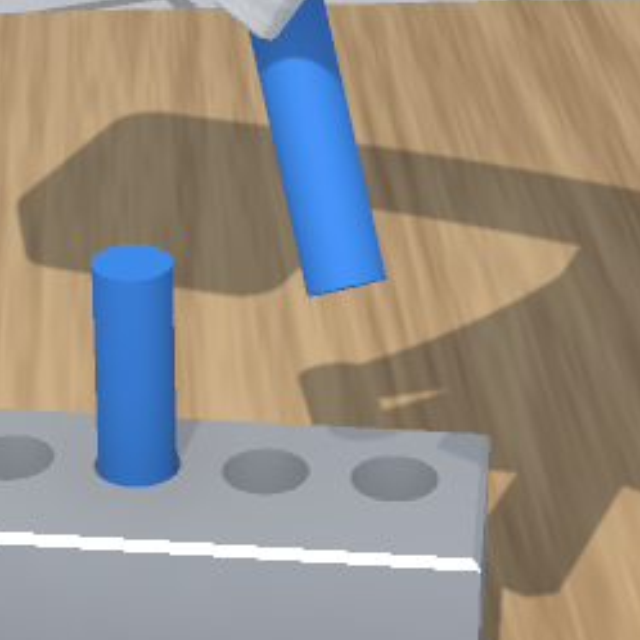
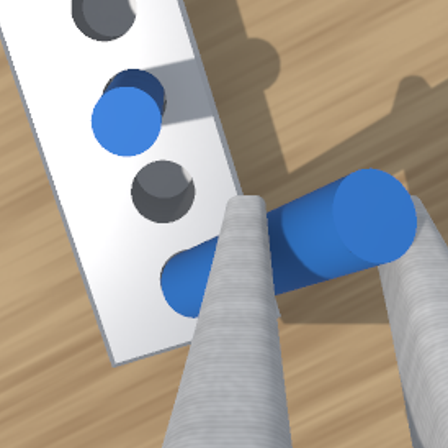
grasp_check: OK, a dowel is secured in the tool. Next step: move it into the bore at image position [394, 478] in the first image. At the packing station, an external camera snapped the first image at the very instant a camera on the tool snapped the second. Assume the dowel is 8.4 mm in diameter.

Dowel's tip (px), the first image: (347, 288)
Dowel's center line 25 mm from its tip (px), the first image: (294, 53)
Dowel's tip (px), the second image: (192, 284)
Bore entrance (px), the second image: (191, 279)
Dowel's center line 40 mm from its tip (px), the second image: (356, 222)
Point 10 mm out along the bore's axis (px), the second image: (192, 299)
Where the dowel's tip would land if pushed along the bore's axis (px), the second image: (189, 243)
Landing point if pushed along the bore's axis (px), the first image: (345, 468)

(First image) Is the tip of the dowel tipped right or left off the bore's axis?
Right

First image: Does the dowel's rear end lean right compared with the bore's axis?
No

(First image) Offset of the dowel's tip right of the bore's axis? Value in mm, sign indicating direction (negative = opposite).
-5

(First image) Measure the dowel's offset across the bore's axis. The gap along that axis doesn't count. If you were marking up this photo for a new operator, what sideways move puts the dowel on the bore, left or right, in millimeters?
Right, 5 mm

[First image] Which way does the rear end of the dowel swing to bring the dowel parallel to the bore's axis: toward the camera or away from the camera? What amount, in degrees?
Toward, 29°

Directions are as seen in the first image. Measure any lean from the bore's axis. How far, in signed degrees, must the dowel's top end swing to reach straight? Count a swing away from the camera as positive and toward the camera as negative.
-29°

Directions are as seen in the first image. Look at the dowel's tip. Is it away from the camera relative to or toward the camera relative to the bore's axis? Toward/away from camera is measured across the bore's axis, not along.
Away

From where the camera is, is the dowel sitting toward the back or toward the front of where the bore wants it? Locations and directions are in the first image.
back

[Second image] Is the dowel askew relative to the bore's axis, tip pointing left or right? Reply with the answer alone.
Left

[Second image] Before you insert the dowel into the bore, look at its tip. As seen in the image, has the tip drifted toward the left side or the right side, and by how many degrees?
The left side, 21 degrees
